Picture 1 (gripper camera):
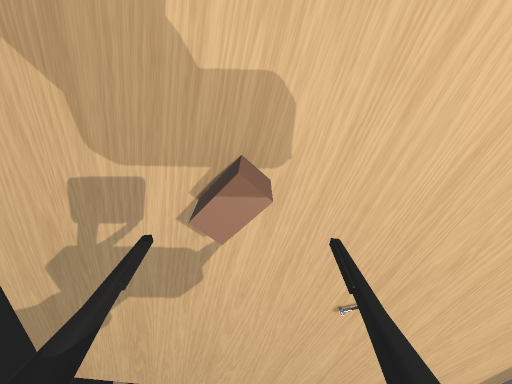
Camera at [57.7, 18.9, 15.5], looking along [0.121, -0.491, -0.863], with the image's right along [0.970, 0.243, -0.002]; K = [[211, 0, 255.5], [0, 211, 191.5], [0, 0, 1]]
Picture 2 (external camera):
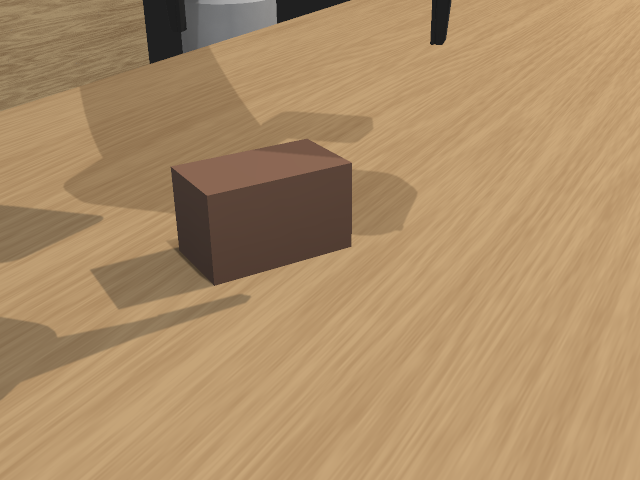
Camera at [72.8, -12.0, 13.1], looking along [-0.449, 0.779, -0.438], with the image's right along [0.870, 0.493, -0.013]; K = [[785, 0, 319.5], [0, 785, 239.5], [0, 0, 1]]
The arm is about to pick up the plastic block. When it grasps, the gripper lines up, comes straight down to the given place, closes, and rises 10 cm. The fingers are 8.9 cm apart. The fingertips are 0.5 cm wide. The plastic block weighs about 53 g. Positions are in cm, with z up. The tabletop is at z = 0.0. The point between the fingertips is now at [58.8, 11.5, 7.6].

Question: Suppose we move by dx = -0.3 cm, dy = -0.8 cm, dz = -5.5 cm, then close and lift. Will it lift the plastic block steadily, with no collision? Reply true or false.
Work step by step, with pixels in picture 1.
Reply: Open fingertips: [179, 192] and [299, 195]
Their height above the table: 2.0 cm
Way in: clear.
The fingers overlap it by 1.3 cm from their tips.
Width at the pads: 4.5 cm
Once gripped, the pads press on it about 10° from head-on.
Weight: about 53 g
Center of mass: [231, 200], 1.1 cm horizontally from the middle of where it's gripped
The pads can hold that.
Answer: true

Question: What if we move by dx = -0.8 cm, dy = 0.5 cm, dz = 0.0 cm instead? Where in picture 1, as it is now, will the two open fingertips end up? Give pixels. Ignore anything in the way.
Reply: [135, 227] and [318, 230]
